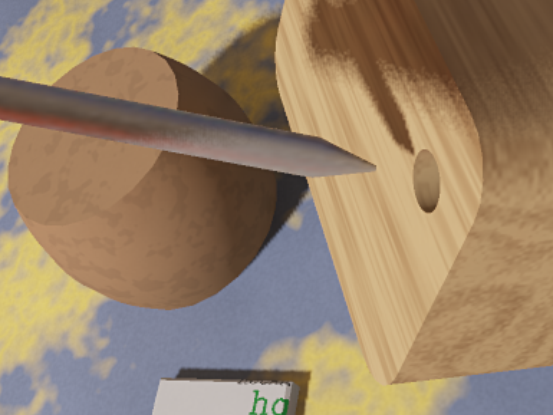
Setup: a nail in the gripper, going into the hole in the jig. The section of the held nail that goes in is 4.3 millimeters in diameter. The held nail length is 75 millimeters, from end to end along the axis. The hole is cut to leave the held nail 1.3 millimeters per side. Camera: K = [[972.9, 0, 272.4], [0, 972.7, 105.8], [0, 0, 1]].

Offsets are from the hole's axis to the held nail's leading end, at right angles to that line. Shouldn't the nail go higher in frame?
No
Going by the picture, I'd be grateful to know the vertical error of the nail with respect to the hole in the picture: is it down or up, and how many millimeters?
Up, 1.6 mm
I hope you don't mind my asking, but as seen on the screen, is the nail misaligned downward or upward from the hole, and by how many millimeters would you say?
Upward, 1.6 mm
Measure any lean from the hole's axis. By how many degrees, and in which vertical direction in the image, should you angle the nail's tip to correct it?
13° up
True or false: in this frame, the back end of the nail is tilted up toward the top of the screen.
True
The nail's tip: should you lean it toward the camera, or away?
away
